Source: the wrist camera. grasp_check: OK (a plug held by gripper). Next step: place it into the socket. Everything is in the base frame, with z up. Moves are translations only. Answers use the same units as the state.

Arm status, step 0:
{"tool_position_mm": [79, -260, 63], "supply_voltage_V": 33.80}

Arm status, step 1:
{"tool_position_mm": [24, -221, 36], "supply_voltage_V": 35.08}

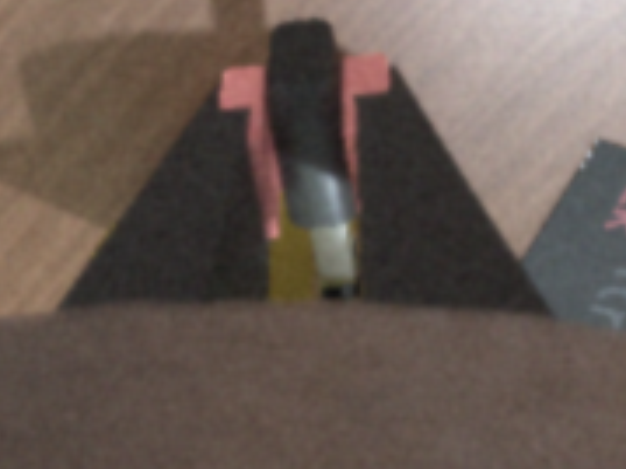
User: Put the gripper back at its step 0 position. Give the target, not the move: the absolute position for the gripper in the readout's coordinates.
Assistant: [79, -260, 63]
